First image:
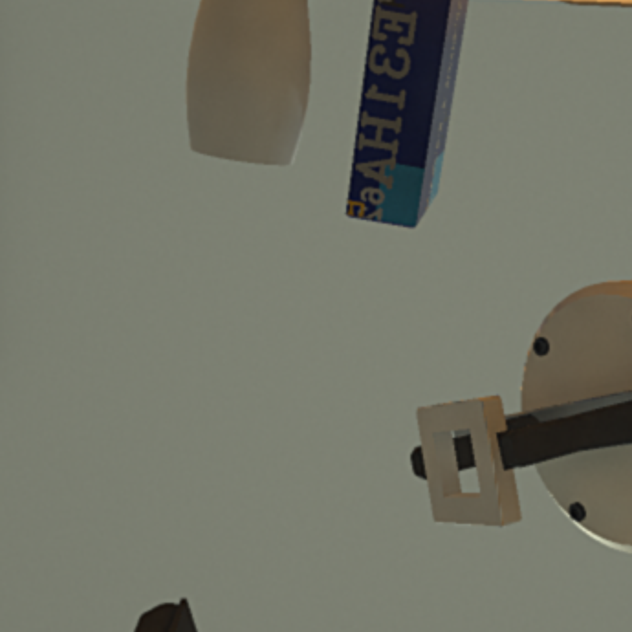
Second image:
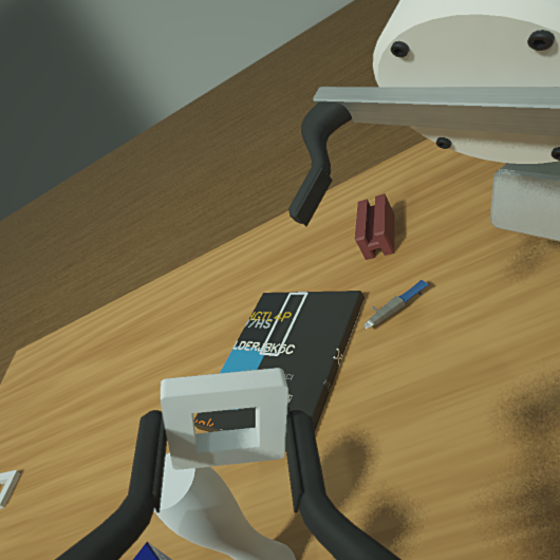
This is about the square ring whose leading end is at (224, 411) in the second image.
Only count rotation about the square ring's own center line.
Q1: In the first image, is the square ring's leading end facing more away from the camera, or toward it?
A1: toward
